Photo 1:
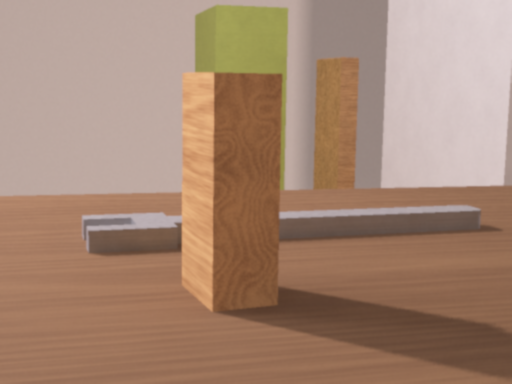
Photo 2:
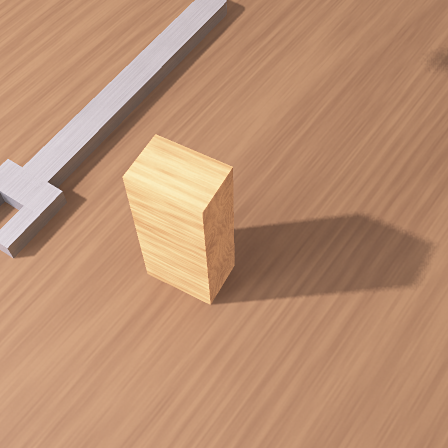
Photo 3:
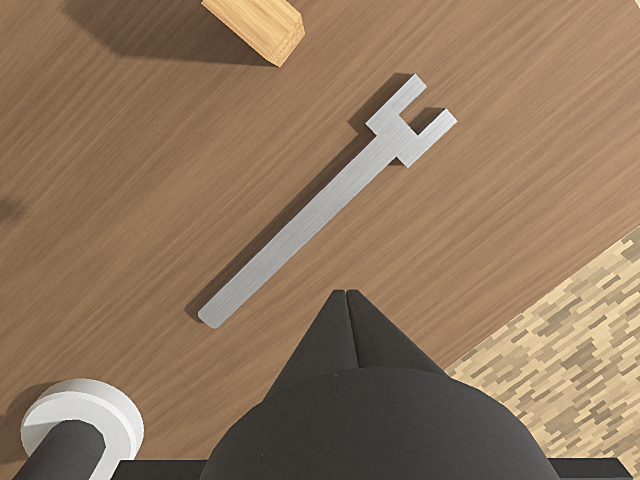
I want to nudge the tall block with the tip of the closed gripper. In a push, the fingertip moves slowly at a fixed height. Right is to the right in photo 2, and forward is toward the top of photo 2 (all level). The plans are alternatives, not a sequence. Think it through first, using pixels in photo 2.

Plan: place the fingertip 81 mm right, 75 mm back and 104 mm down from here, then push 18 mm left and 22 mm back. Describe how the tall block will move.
Center of mass: (185, 226)
Path: (228, 154) to (188, 194)
The push is 65 mm up, and the edge of the base is 13 mm past the center of mass.
Tipping takes table friction over about 0.2, and most tables have more.
Answer: It starts to tip over.

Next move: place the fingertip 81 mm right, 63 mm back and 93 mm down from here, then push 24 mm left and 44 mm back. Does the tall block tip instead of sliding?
Center of mass: (185, 226)
Path: (226, 119) to (169, 200)
The push is 76 mm up, and the edge of the base is 13 mm past the center of mass.
Tipping takes table friction over about 0.2, and most tables have more.
Answer: Yes.
